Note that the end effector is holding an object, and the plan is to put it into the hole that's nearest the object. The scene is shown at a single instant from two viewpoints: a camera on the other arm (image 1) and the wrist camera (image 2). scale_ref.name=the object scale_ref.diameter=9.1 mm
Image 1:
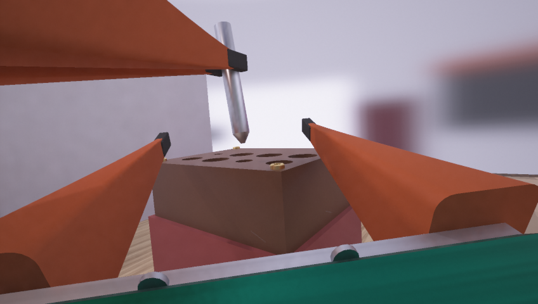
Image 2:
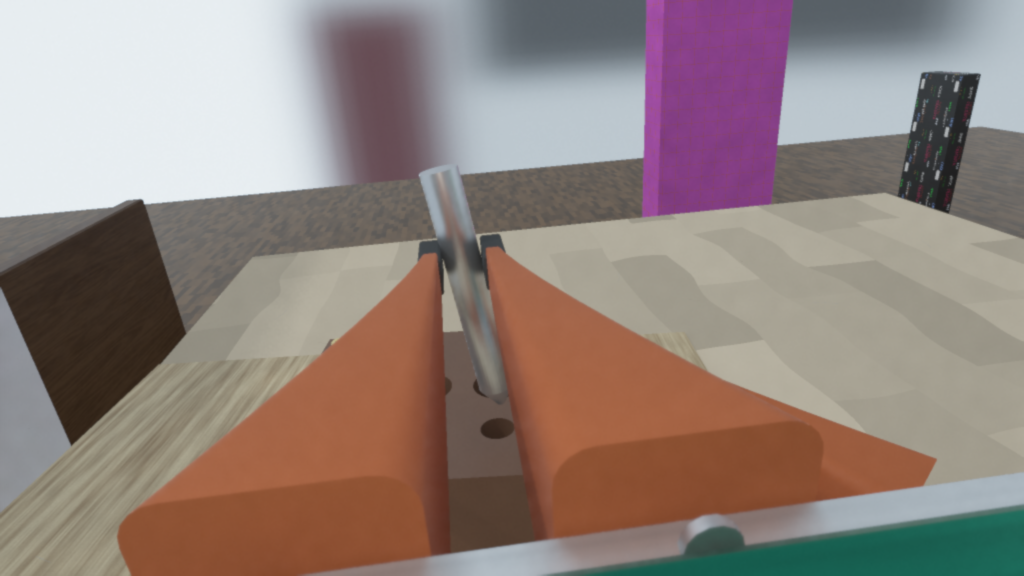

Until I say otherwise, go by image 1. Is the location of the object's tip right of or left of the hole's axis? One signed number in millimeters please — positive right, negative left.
0.1
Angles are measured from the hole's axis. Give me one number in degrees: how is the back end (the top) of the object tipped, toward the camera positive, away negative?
-7°
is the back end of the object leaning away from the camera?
yes
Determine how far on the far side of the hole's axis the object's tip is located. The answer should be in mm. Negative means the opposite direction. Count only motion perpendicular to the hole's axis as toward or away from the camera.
-2.5
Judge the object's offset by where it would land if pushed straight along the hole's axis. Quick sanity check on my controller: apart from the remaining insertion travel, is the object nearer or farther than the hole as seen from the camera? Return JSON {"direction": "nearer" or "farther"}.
{"direction": "nearer"}
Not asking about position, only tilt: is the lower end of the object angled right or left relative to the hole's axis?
right
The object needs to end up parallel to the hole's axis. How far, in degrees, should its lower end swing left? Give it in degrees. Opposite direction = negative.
5
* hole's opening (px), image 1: (244, 160)
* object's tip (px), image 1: (243, 143)
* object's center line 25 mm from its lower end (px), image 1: (234, 96)
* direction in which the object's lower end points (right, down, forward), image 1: [0.17, 0.98, -0.03]
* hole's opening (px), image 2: (497, 428)
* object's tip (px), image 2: (501, 402)
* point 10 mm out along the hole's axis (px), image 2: (494, 397)
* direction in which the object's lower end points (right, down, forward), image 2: [0.22, 0.91, 0.36]
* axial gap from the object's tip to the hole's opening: 9.6 mm
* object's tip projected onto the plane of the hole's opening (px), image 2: (503, 431)
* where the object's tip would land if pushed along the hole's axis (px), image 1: (244, 161)
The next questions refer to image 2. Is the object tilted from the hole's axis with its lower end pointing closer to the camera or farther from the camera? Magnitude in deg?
2° closer
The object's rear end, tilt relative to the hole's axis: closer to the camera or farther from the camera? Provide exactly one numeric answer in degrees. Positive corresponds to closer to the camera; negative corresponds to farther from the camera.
-2
